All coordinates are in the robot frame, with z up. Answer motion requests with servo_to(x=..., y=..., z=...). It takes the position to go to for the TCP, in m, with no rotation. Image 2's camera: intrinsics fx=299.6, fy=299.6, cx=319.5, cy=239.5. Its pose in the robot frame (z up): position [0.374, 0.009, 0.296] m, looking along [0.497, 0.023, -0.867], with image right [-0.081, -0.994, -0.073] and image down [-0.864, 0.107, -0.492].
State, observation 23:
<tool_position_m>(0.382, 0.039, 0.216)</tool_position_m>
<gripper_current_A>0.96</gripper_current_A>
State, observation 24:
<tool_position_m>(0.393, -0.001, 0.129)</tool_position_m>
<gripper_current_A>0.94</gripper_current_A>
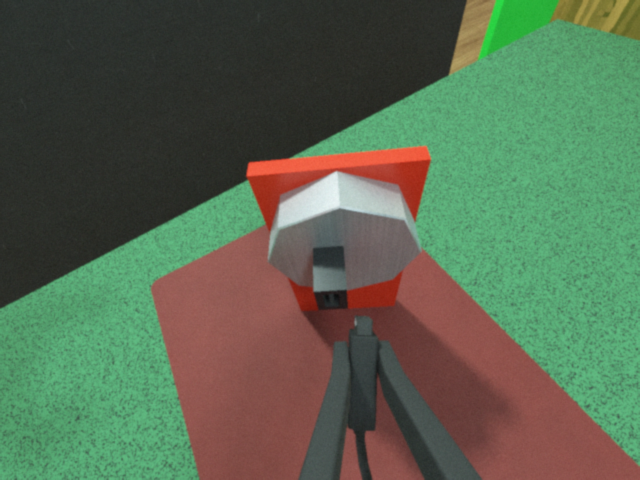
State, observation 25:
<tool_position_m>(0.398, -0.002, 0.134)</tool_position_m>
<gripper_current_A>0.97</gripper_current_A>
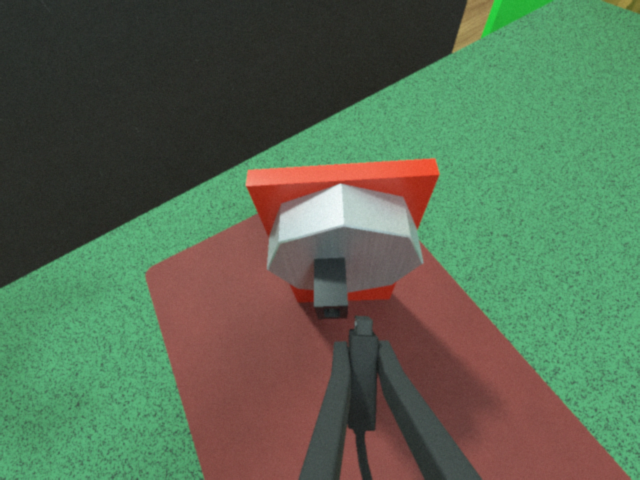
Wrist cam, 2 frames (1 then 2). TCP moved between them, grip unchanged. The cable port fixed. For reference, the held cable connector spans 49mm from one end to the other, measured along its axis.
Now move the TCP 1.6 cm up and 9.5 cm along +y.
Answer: servo_to(x=0.398, y=0.093, z=0.150)
